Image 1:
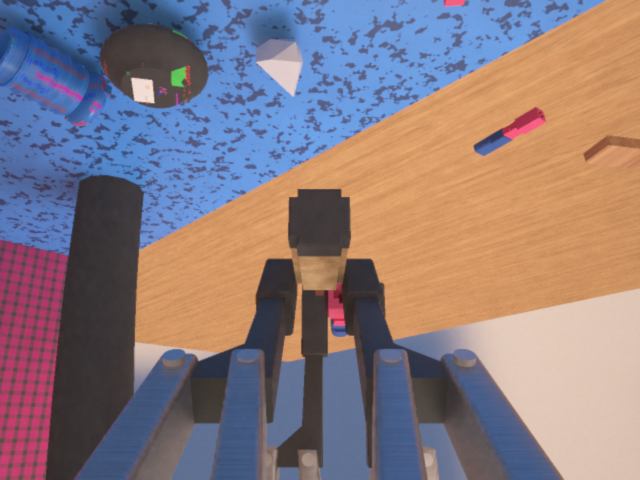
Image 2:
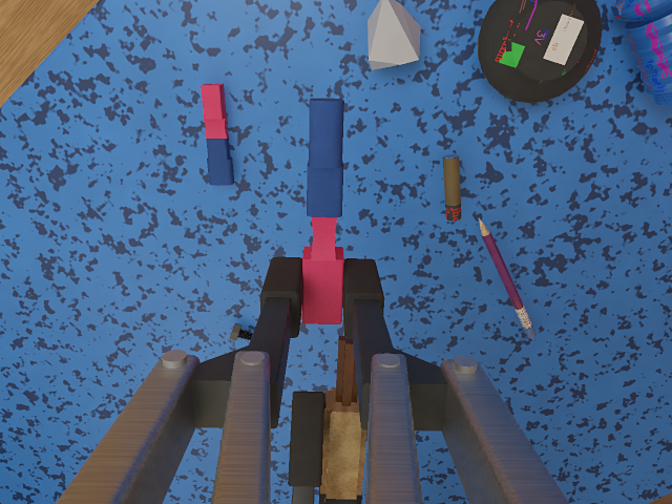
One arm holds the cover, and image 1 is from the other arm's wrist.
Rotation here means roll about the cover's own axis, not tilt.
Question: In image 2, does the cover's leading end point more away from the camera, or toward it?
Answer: away
